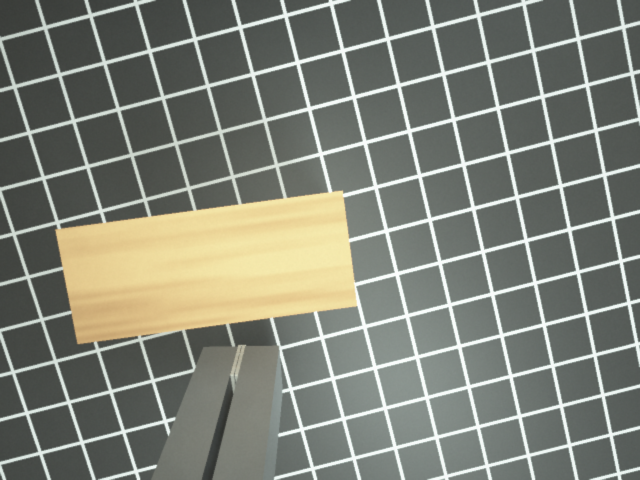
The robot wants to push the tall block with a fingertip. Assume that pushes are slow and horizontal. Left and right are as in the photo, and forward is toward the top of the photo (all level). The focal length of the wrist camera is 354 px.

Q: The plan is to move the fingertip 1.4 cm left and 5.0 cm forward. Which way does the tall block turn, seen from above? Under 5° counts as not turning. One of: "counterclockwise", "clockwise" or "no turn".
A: clockwise

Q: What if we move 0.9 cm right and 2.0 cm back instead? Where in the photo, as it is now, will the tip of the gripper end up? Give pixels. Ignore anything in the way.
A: (267, 415)
